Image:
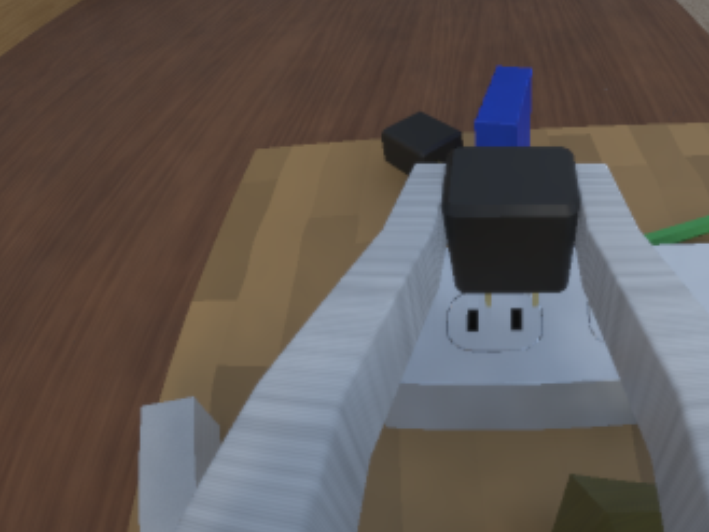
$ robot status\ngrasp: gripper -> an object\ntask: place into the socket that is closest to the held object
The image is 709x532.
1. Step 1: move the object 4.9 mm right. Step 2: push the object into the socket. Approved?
No. That move goes the wrong way. Tilt the object's top 9 degrees farther from the camera, pivoting on its tip. Move the object 4.9 mm left. Then slide it straight in.
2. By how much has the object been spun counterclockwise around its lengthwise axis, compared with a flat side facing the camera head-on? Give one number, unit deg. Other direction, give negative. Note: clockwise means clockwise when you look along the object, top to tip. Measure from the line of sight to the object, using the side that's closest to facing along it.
-1
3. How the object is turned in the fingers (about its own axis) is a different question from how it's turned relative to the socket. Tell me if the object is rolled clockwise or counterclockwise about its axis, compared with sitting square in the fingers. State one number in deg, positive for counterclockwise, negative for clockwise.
0
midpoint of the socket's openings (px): x=494, y=319
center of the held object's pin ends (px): x=511, y=297
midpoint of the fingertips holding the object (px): x=510, y=191
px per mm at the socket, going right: 3.5
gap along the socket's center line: 9.5 mm
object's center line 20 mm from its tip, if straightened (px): x=512, y=246
